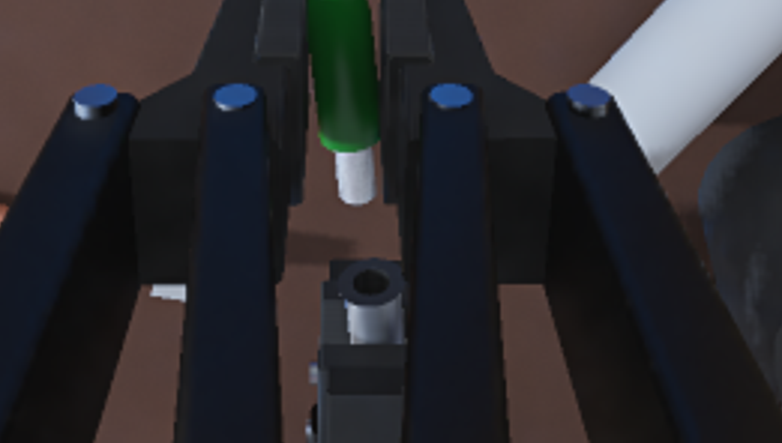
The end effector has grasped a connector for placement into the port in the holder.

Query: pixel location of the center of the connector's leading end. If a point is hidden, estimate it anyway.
[358, 196]
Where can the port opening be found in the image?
[371, 282]
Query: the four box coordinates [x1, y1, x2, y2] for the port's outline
[352, 268, 390, 295]
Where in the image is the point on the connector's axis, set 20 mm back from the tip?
[345, 80]
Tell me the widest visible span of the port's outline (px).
38
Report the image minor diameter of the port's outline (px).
27
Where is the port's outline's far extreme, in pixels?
[370, 269]
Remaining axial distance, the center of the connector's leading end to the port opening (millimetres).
24.4 mm
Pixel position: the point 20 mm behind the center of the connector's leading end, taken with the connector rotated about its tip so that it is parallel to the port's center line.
[345, 80]
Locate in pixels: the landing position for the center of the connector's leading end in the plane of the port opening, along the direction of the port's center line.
[373, 326]
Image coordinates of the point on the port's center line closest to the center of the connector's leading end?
[357, 157]
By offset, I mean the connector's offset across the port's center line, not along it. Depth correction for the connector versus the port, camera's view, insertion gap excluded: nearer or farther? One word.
farther
